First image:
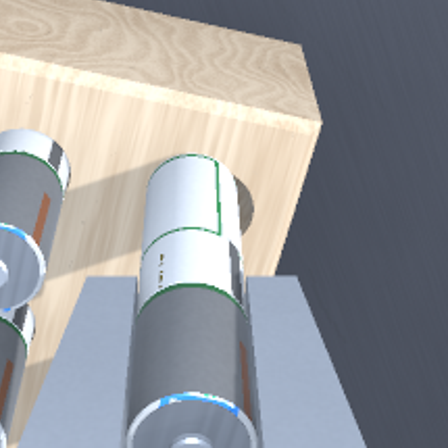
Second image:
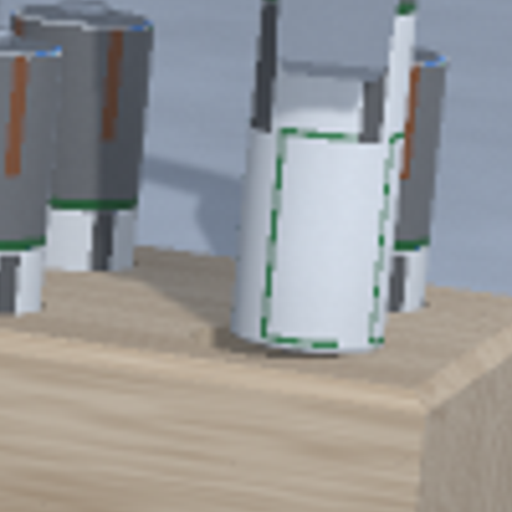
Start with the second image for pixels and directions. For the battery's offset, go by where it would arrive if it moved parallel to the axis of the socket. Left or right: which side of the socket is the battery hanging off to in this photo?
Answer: right
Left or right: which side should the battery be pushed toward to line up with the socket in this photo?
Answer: left
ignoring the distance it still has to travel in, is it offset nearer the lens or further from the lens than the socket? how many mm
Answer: further from the lens, 2.4 mm
